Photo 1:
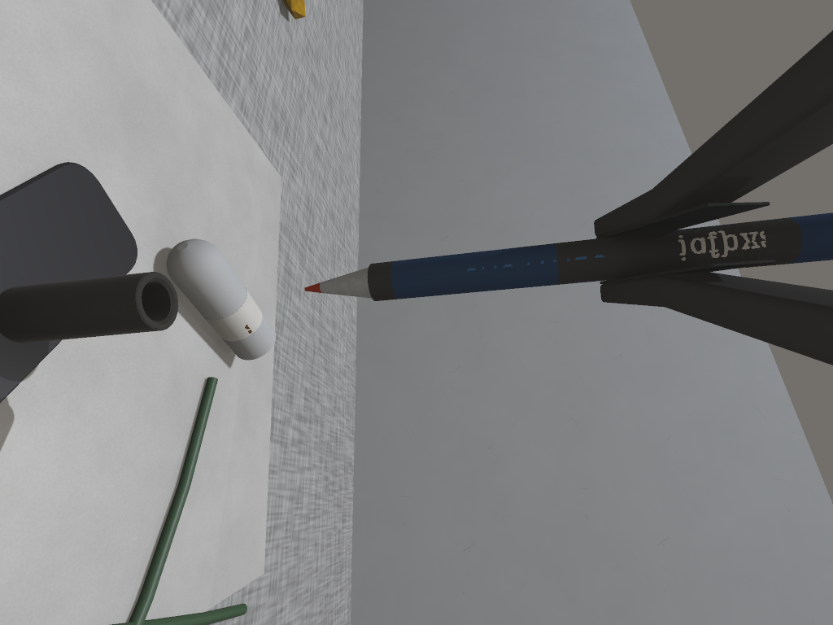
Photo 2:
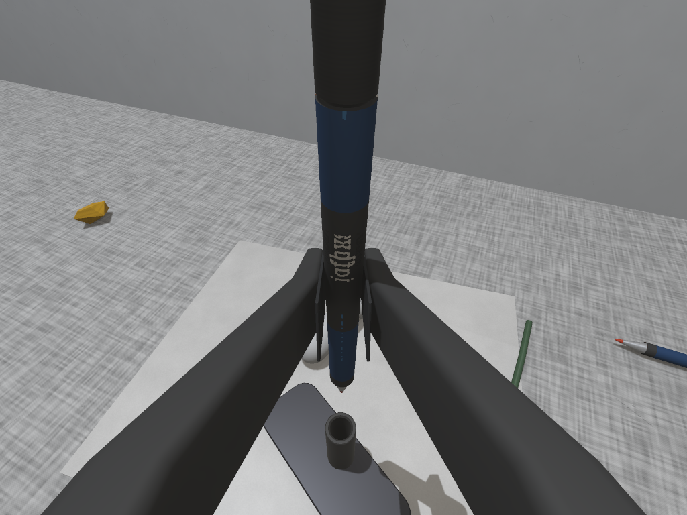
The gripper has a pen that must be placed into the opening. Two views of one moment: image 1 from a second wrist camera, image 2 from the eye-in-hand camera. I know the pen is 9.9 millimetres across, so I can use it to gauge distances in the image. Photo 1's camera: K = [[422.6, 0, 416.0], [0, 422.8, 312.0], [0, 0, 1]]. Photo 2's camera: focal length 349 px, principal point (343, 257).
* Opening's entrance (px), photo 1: (159, 301)
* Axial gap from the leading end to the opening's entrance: 43.1 mm
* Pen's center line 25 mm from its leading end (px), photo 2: (342, 369)
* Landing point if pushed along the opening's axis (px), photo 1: (158, 303)
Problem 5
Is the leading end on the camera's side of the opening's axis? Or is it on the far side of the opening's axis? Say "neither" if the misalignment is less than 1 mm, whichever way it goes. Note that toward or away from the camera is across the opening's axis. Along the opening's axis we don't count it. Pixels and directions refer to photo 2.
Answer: neither
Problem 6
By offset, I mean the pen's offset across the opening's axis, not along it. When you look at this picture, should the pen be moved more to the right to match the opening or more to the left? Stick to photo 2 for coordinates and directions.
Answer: left
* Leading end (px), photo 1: (305, 289)
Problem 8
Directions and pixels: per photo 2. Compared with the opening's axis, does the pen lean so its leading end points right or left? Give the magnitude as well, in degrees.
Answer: 0 deg
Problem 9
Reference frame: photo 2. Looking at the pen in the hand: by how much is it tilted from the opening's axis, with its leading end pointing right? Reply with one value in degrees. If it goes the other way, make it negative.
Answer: 0
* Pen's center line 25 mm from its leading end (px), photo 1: (393, 280)
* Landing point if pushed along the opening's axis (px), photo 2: (342, 428)
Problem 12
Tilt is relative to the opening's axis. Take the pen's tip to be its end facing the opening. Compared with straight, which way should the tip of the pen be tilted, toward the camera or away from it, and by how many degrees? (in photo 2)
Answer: Toward the camera, 6°
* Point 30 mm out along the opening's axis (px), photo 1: (259, 291)
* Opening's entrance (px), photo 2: (340, 427)
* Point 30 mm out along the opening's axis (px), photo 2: (340, 403)
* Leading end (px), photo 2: (341, 391)
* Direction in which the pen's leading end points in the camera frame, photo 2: [-0.01, 0.65, 0.76]
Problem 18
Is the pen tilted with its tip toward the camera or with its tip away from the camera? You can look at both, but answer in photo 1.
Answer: It's tilted 6° with its tip away from the camera.
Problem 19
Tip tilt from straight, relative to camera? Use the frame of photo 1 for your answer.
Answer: 6° away from the camera.
